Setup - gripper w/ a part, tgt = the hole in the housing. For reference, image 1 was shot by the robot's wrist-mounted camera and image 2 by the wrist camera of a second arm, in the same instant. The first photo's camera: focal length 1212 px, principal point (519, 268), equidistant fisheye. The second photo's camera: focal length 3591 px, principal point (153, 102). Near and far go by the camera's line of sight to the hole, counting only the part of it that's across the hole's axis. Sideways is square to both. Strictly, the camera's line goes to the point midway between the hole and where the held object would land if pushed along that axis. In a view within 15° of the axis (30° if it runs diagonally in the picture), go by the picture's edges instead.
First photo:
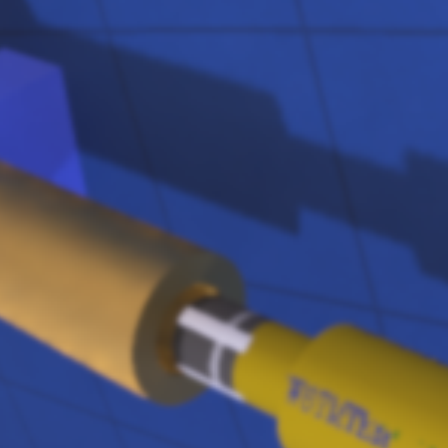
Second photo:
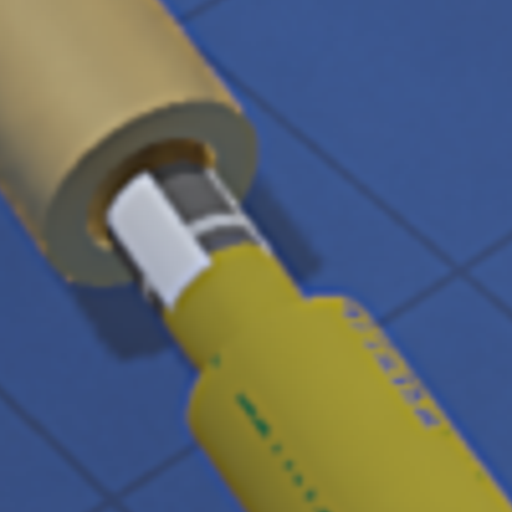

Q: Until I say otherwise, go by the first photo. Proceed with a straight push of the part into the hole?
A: Yes. It's lined up and straight, so push it straight in.
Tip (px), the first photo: (200, 332)
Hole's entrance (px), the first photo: (191, 330)
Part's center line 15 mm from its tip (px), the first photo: (327, 392)
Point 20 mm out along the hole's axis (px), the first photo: (363, 411)
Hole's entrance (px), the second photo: (151, 194)
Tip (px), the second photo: (159, 207)
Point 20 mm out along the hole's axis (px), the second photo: (317, 424)
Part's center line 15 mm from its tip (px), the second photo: (282, 378)
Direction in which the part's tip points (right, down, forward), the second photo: [-0.47, -0.64, 0.61]
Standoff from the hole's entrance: 1.0 mm
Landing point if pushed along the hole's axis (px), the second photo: (151, 196)
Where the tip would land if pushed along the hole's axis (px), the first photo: (192, 329)
